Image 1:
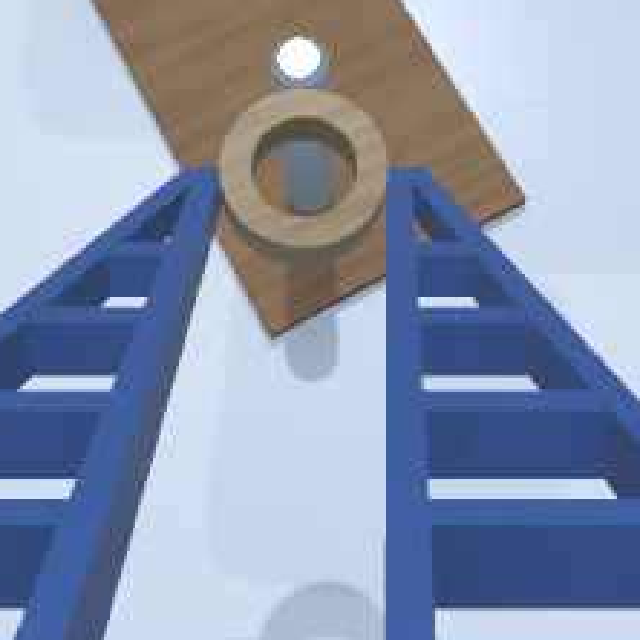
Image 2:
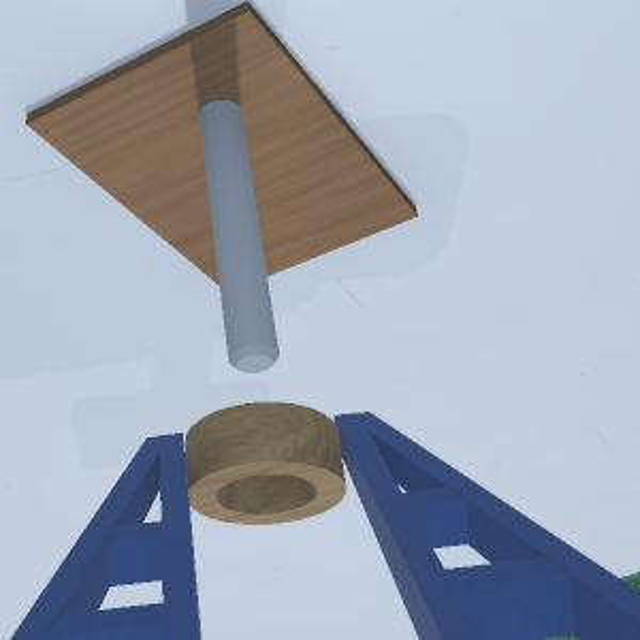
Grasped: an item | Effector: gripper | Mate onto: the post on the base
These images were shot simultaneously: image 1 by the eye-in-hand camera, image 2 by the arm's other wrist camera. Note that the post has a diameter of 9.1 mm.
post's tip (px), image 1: [298, 57]
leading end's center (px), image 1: [303, 188]
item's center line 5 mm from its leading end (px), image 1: [303, 174]
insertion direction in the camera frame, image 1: [-0.02, 0.43, 0.90]
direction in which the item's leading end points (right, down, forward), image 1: [-0.07, 0.43, 0.90]
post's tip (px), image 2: [254, 364]
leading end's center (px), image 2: [261, 436]
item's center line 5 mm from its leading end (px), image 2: [264, 473]
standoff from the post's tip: 26.6 mm
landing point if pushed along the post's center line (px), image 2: [238, 267]
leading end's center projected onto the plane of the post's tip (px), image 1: [309, 251]
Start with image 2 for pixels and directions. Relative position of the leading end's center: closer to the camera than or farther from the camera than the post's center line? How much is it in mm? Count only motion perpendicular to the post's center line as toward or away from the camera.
closer, 31.1 mm
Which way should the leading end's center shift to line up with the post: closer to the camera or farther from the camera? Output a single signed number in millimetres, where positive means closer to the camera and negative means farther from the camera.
-31.1
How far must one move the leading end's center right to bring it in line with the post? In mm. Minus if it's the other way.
0.5
